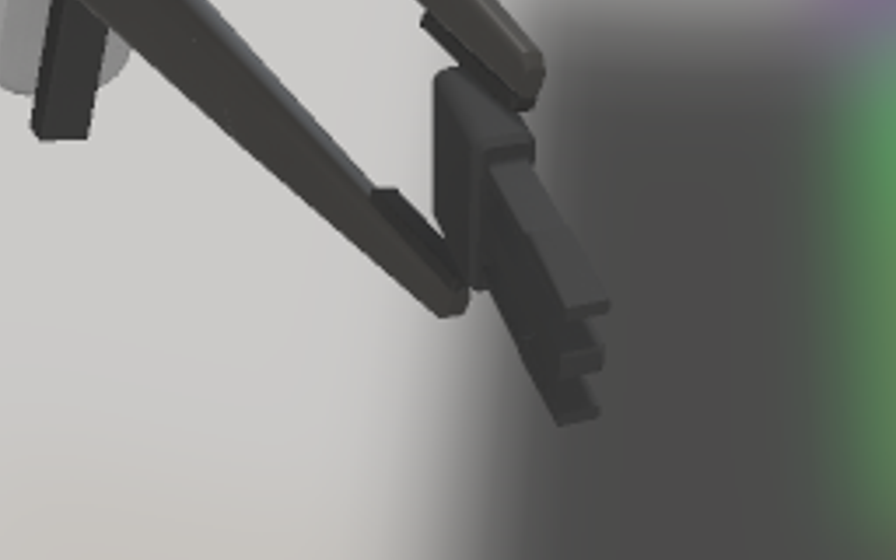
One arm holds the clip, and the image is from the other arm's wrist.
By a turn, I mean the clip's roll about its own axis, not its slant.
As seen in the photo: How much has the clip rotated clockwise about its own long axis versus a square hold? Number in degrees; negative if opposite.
-16.1

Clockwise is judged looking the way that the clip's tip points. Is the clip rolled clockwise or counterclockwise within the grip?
Clockwise

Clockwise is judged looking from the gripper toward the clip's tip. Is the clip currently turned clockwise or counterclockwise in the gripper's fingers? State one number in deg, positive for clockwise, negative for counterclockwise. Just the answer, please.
16.1

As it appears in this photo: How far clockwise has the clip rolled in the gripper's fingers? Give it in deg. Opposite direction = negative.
-16.1
